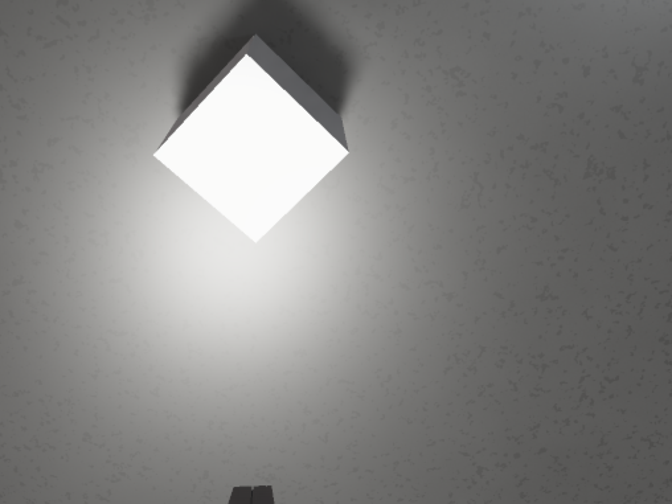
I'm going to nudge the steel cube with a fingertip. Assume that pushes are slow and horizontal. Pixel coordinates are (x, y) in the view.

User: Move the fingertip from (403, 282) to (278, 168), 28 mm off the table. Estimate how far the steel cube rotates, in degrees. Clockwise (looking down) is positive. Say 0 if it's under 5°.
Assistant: 0
